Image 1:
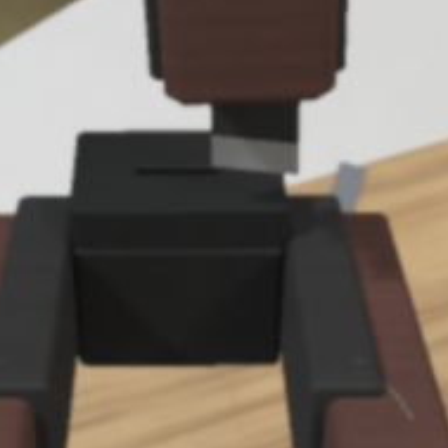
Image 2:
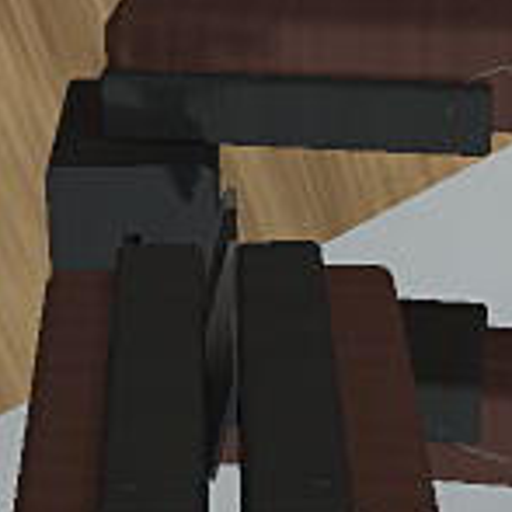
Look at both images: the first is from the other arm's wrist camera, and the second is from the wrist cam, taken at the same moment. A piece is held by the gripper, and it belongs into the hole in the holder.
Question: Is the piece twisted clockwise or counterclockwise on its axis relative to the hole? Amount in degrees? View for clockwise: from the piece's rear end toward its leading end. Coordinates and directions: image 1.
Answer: 14° clockwise

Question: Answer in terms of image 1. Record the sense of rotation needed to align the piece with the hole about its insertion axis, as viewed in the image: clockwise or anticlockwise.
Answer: anticlockwise
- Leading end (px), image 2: [219, 231]
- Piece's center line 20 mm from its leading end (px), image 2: [222, 348]
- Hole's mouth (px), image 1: [177, 169]
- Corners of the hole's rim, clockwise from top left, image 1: [136, 166], [219, 165], [220, 173], [135, 173]
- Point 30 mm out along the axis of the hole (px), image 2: [112, 452]

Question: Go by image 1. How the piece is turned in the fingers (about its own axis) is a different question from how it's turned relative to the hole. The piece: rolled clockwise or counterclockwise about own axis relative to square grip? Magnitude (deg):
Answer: 14° clockwise
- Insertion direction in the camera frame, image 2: [0.04, -0.38, 0.92]
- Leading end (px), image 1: [256, 167]
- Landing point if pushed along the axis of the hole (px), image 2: [220, 202]
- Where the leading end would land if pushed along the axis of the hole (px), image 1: [254, 215]

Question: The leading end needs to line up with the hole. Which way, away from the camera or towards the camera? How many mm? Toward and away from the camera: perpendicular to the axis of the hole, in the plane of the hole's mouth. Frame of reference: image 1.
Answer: 8 mm away

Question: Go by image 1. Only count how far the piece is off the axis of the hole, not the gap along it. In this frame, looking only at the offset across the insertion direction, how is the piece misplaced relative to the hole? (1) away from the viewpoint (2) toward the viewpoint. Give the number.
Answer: 2
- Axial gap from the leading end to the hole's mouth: 6 mm
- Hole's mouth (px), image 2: [133, 281]

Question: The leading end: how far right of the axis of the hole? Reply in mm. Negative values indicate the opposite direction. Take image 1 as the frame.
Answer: 9

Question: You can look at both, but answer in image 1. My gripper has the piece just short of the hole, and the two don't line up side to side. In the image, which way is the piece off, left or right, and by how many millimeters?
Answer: Right, 9 mm
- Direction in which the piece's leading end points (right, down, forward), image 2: [0.02, -0.42, 0.91]

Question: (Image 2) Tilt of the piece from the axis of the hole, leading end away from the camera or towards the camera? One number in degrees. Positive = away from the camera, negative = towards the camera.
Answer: -2

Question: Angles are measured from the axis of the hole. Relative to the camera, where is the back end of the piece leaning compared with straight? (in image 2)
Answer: Away from the camera
